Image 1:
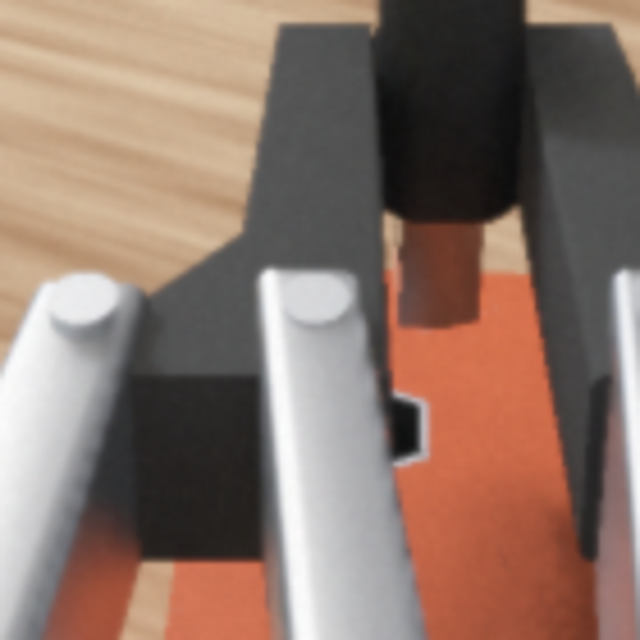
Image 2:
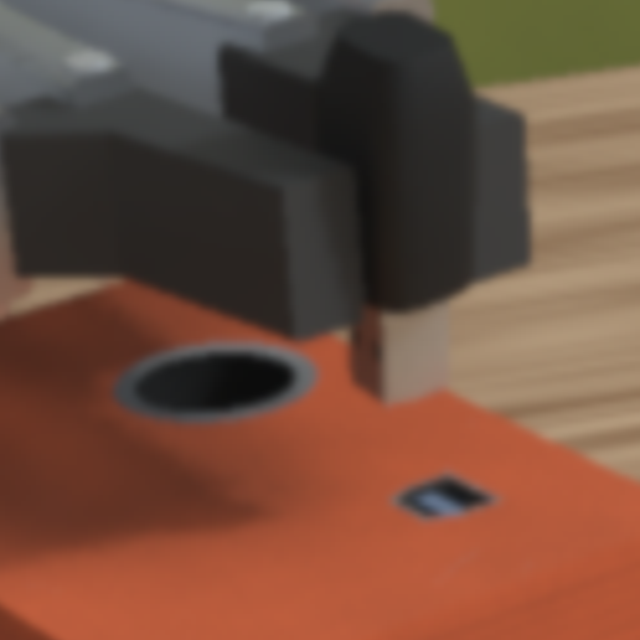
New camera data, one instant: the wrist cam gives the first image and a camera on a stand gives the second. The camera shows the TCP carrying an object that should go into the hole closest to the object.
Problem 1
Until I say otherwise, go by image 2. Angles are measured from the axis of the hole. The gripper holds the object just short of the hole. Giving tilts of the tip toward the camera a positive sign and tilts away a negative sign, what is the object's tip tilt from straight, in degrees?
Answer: -8°
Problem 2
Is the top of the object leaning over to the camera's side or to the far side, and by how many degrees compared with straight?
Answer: To the camera's side, 8 degrees.
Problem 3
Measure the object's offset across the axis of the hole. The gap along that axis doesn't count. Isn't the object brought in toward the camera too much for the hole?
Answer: Yes
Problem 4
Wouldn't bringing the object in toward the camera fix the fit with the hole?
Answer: No
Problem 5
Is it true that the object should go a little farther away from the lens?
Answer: Yes
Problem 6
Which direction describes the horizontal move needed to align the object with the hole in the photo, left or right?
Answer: Right
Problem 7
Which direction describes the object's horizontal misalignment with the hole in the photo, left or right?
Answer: Left
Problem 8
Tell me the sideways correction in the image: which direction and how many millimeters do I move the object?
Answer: Right, 3.8 mm
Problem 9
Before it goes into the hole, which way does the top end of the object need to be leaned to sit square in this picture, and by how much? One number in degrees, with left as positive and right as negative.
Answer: 3°
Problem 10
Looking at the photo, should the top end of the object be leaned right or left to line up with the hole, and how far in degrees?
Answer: Left, 3°
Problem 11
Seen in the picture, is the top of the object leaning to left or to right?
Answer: right
